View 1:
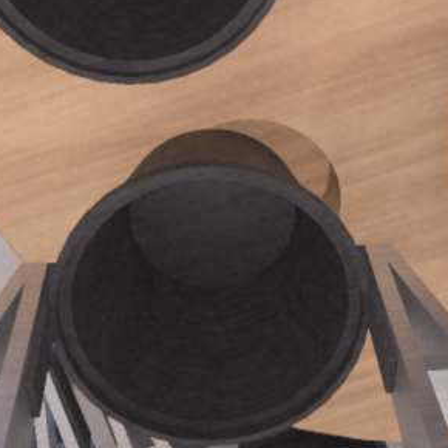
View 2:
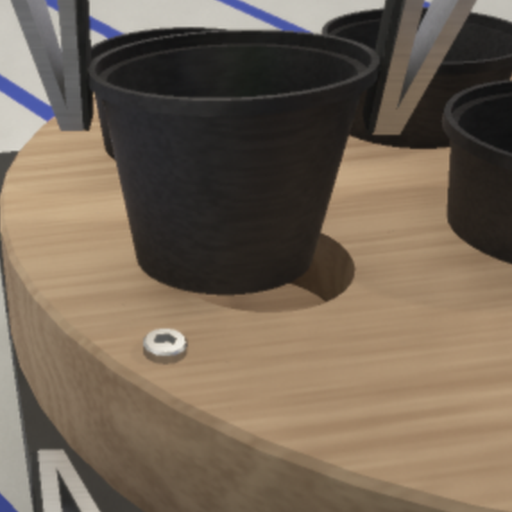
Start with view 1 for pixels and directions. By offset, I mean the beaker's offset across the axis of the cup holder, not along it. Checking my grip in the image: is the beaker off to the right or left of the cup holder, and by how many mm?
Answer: Left, 5.7 mm

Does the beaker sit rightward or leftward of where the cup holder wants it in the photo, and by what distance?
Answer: Leftward, 5.7 mm

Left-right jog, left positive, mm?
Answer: -5.7 mm

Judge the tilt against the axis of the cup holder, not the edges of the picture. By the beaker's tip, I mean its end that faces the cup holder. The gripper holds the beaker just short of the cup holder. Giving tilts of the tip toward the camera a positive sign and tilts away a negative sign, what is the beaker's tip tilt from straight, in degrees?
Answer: -4°

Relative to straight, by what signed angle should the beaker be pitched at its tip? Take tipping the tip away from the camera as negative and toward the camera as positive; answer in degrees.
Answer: +4°

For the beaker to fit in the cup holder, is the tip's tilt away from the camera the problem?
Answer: Yes

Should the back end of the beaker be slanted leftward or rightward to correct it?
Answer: It should be slanted rightward.

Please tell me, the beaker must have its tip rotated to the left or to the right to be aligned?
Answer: To the left.

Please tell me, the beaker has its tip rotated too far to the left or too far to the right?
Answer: Too far to the right.
